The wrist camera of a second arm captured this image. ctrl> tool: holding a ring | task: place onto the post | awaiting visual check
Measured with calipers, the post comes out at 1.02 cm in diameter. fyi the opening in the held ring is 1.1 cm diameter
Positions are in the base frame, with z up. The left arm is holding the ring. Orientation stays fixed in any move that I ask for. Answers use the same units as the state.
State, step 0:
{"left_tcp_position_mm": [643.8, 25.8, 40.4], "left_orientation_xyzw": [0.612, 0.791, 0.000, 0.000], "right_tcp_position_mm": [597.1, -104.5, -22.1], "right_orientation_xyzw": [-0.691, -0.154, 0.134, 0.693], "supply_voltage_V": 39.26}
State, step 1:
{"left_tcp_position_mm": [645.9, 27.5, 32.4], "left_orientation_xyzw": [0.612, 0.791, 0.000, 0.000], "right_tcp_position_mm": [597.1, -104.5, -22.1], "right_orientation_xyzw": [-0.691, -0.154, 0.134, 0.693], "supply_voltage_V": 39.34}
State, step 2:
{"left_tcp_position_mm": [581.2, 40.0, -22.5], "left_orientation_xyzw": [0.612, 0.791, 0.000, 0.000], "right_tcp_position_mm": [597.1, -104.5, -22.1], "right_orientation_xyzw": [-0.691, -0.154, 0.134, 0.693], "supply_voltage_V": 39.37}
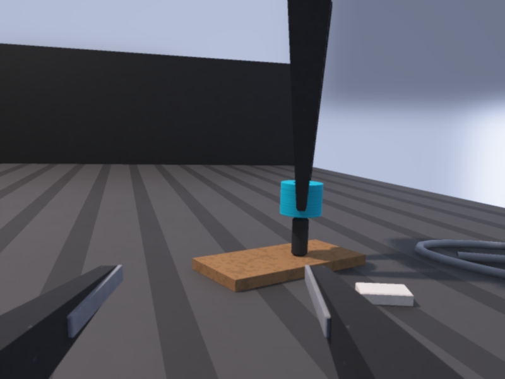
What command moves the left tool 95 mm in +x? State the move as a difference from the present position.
[95.0, 0.0, 0.0]
